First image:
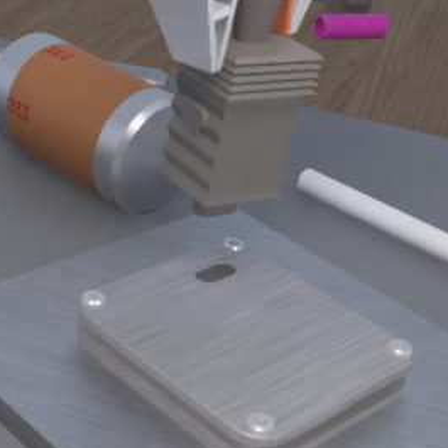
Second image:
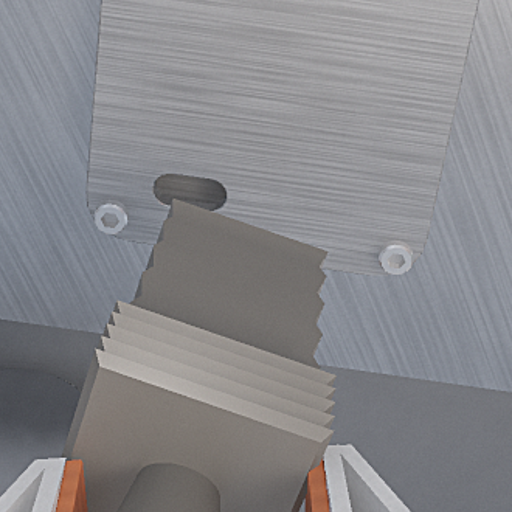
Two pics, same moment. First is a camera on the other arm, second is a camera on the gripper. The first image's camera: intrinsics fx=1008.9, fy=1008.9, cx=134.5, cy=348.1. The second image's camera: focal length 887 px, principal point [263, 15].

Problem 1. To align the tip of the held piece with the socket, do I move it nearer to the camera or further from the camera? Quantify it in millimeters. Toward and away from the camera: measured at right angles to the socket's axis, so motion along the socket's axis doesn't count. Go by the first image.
further, 10.7 mm

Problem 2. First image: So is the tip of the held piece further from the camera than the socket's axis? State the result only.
no

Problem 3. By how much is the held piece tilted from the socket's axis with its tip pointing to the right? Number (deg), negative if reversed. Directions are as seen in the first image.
-2

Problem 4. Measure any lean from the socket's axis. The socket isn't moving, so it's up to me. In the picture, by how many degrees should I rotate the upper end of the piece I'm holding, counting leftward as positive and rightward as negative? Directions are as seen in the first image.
2°

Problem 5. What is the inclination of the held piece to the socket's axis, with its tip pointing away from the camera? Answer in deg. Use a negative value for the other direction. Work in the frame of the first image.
-3

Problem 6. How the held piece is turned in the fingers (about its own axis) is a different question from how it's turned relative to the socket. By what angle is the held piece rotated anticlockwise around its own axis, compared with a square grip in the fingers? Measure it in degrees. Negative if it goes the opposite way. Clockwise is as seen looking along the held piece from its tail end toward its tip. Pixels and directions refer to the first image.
-19

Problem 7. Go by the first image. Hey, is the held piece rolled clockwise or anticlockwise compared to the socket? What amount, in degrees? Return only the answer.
clockwise, 10°

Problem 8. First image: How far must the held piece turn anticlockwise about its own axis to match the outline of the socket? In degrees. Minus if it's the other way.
10

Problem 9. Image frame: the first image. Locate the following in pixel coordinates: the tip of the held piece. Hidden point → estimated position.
[214, 210]

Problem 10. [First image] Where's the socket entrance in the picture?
[215, 272]

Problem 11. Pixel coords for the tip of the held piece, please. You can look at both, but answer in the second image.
[236, 255]

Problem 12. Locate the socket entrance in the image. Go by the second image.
[189, 193]

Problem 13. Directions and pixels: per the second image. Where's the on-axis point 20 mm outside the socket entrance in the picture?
[174, 252]

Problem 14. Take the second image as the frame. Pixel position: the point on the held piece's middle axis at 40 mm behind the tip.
[189, 445]

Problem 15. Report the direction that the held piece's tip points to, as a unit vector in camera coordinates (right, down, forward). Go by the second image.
[0.11, -0.30, 0.95]

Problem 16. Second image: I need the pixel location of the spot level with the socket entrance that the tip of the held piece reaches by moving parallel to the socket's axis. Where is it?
[246, 179]

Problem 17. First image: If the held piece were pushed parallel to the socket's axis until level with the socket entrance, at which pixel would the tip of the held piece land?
[201, 289]
